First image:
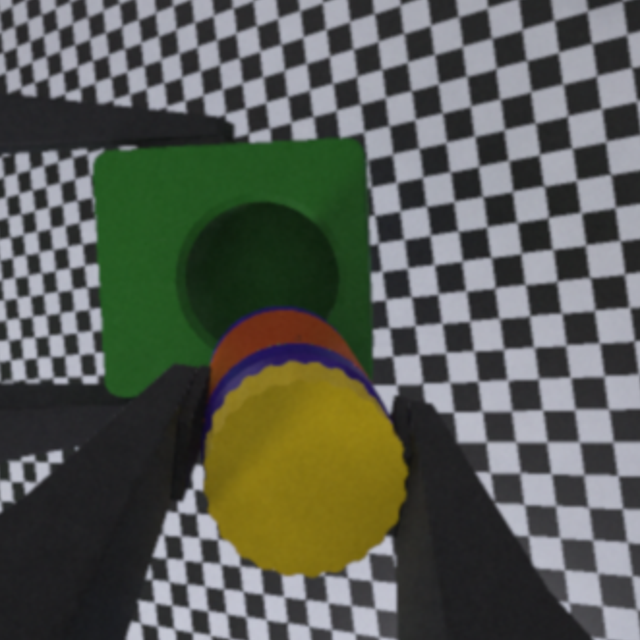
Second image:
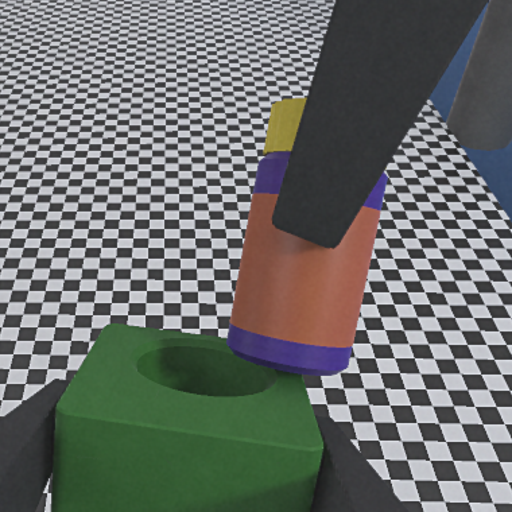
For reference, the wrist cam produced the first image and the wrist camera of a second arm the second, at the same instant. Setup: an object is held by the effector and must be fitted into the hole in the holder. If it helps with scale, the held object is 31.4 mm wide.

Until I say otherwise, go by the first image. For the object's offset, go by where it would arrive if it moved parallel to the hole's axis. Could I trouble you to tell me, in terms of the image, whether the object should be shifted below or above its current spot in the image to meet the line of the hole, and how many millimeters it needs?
Above, 20.7 mm
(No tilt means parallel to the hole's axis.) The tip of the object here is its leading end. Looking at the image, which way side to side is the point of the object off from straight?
Left
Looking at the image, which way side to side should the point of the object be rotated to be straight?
Right
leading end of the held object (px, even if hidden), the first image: (280, 375)
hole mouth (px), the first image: (260, 279)
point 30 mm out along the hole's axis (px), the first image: (238, 295)
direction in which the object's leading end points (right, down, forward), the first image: [-0.03, -0.10, 0.99]
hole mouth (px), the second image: (203, 364)
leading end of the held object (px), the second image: (284, 360)
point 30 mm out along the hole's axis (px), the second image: (218, 251)
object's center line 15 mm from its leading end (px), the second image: (295, 304)
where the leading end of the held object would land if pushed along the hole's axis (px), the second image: (282, 369)
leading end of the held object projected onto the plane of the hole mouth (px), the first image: (282, 373)
